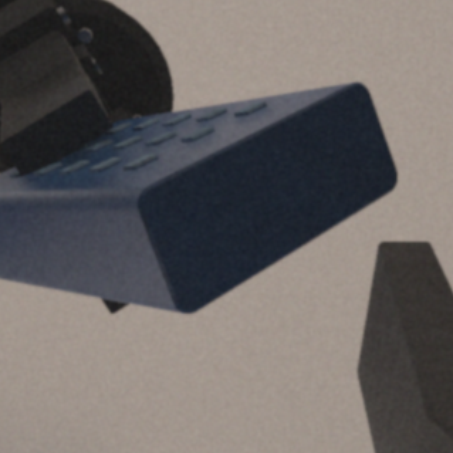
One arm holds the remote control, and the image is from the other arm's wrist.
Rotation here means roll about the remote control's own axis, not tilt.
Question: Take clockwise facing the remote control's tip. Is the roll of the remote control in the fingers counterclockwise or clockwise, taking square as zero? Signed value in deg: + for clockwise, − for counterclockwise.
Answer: +12
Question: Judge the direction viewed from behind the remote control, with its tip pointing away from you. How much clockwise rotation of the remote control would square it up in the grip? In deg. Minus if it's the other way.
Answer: +12
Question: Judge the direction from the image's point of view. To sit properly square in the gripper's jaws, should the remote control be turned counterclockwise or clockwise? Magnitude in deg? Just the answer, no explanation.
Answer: Counterclockwise, 12 deg
